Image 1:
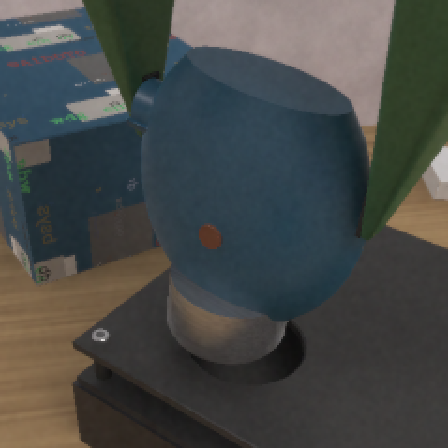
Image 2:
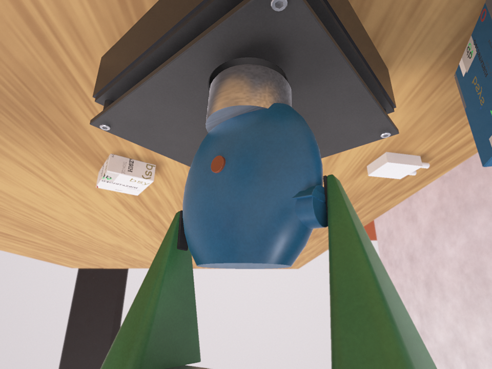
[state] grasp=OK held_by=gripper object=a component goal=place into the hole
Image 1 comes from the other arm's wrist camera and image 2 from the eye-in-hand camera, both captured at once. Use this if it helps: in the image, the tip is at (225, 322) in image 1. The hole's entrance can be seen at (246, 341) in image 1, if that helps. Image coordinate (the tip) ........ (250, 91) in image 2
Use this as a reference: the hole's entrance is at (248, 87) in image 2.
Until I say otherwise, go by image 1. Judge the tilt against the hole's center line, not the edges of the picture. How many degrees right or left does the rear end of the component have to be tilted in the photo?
3° left.

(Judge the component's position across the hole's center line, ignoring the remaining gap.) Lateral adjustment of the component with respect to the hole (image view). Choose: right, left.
Right

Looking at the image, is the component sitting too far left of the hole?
Yes

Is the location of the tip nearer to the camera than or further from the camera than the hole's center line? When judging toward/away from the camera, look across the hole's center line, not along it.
Nearer

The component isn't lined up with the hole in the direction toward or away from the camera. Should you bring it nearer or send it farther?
Farther

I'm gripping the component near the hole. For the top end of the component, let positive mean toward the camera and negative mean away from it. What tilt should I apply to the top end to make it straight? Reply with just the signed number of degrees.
-2
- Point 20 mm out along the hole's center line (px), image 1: (253, 284)
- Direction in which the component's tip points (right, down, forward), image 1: [-0.09, 0.68, 0.73]
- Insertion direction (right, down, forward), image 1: [-0.04, 0.71, 0.70]
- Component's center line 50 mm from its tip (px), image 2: (243, 215)
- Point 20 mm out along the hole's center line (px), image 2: (248, 128)
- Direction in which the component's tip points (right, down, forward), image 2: [0.06, -0.94, 0.34]
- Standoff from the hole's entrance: 7 mm
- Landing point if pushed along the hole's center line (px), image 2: (250, 77)
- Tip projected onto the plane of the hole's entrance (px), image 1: (223, 341)

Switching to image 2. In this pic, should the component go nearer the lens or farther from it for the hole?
Farther

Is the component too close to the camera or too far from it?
Too close
